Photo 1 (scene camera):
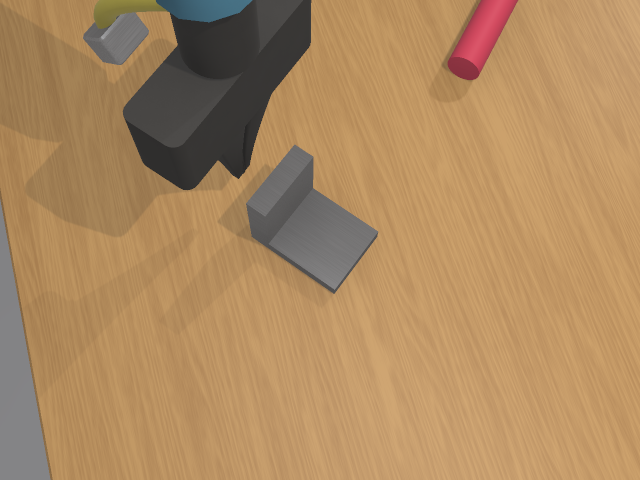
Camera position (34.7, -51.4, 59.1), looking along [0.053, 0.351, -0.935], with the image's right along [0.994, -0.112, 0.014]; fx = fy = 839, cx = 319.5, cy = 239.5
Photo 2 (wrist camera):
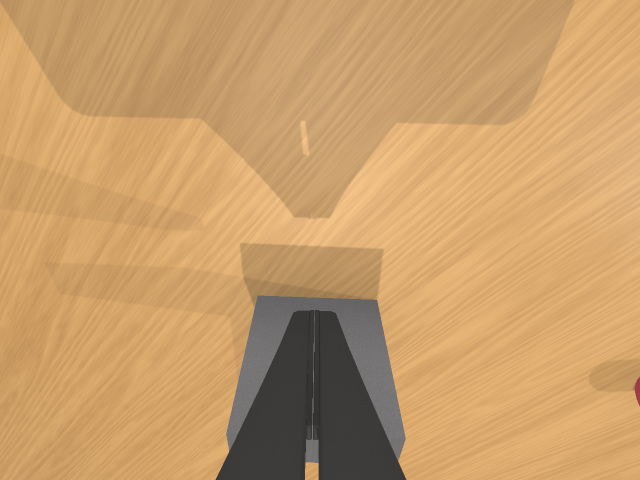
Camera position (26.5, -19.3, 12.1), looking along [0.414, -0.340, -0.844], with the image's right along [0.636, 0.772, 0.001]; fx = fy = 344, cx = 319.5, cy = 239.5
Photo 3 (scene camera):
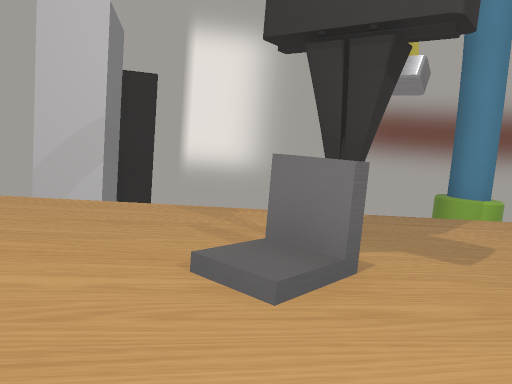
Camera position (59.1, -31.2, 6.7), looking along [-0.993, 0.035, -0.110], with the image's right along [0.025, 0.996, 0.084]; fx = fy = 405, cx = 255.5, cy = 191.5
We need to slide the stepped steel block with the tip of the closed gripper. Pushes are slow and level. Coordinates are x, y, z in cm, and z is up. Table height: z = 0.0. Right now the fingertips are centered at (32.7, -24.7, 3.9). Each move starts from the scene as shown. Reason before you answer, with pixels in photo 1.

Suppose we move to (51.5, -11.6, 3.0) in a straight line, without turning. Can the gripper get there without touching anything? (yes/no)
Path of the gripper's tip: (241, 170) to (462, 6)
Height above the table: 3.9 cm to 3.0 cm
Nothing is in the way.
Answer: yes

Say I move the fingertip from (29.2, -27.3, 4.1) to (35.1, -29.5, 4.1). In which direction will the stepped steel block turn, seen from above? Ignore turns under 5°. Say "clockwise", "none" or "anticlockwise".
Center of mass: (297, 214)
Path: (194, 207) to (279, 228)
Looking along the push, its line passes 2.1 cm right of the center of mass.
Pushing on the right turns it counterclockwise.
Answer: anticlockwise

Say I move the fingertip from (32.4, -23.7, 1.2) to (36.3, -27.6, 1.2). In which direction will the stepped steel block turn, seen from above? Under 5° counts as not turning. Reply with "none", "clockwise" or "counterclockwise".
Center of mass: (297, 214)
Path: (238, 175) to (294, 216)
The line of the push goes through the center of mass.
That leaves almost no lever to turn it.
Answer: none

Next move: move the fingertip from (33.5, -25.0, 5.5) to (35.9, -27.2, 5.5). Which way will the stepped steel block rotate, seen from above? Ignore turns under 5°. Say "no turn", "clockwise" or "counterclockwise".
Center of mass: (297, 214)
Path: (250, 164) to (286, 189)
The line of the push goes through the center of mass.
That leaves almost no lever to turn it.
Answer: no turn

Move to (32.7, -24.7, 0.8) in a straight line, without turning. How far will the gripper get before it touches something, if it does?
Path of the gripper's tip: (241, 170) to (244, 188)
Height above the table: 3.9 cm to 0.8 cm
Nothing is in the way.
Answer: All the way

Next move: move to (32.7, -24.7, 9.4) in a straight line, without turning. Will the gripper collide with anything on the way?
Path of the gripper's tip: (241, 170) to (235, 134)
Height above the table: 3.9 cm to 9.4 cm
Nothing is in the way.
Answer: No
